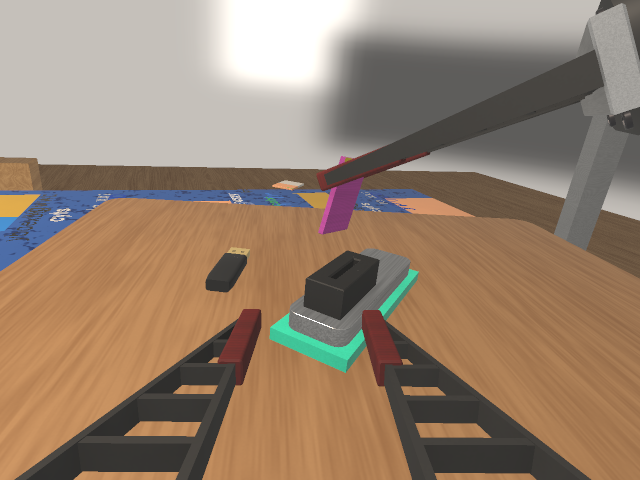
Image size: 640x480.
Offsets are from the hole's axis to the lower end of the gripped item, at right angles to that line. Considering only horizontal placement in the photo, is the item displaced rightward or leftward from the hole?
It's displaced leftward.
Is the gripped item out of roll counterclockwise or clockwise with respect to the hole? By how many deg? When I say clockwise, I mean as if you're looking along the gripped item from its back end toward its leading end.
clockwise, 1 degree
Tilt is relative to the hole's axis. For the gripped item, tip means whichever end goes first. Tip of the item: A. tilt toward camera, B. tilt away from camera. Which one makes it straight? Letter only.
B
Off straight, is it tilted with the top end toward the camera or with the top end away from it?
Top away
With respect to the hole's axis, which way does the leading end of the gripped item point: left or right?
left
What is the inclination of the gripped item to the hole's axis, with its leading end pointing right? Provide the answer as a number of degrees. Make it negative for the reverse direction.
-10
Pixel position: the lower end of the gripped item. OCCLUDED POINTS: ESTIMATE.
(333, 231)
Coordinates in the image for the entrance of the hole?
(345, 267)
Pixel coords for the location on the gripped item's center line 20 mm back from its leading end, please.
(347, 186)
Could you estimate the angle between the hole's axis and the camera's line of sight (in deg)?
65 degrees
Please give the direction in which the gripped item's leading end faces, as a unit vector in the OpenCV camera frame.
[-0.28, 0.92, 0.27]
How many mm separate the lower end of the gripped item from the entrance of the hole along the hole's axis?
16.7 mm
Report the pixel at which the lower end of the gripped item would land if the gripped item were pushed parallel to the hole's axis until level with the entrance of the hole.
(329, 266)
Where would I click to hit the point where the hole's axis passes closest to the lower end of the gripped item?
(350, 232)
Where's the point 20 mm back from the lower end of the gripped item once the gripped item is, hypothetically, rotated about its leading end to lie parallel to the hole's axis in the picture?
(338, 185)
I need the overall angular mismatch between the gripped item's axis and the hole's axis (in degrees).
12 degrees
